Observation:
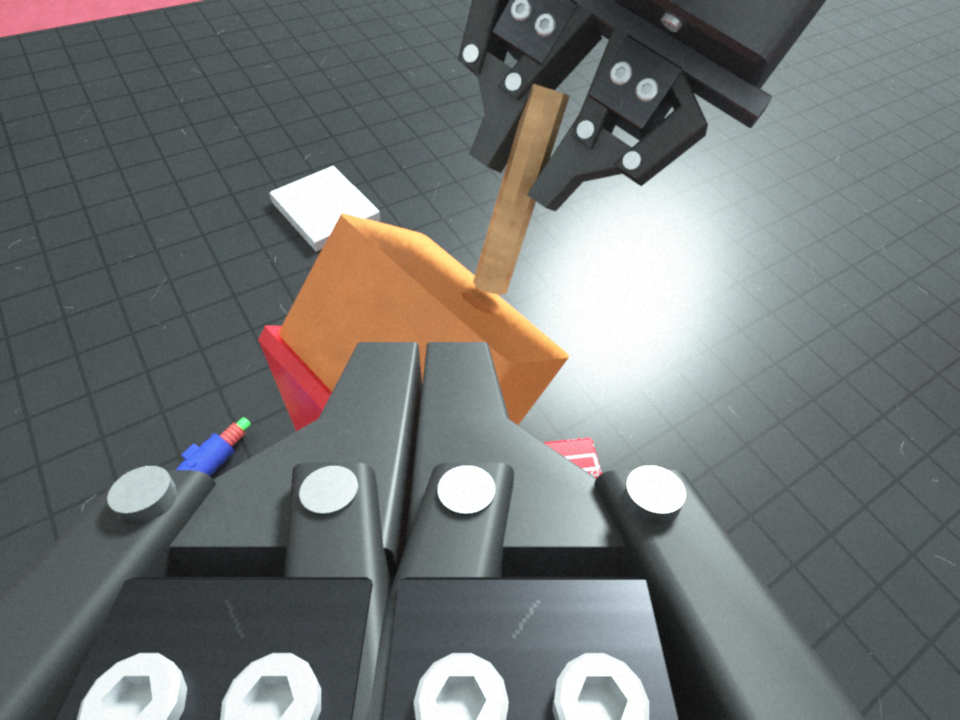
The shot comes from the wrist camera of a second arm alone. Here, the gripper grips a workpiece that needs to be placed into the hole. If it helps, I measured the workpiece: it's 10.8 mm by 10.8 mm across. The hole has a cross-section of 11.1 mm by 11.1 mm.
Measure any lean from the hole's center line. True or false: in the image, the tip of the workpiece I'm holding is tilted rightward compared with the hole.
True

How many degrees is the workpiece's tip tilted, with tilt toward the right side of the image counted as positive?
16°

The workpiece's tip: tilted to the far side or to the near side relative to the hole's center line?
far side

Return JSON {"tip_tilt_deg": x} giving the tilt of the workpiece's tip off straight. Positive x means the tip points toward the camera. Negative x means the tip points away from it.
{"tip_tilt_deg": -6}

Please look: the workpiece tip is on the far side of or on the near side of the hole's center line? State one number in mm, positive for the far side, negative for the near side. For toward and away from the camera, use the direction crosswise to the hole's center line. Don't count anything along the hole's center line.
12.6

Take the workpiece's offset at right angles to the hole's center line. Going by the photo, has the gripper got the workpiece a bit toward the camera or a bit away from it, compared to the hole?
A bit away from the camera, 12.6 mm.
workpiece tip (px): (489, 287)
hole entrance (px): (476, 303)
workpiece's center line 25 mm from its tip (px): (512, 212)
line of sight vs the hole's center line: 75°
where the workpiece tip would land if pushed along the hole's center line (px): (484, 295)
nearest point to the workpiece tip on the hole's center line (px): (482, 293)
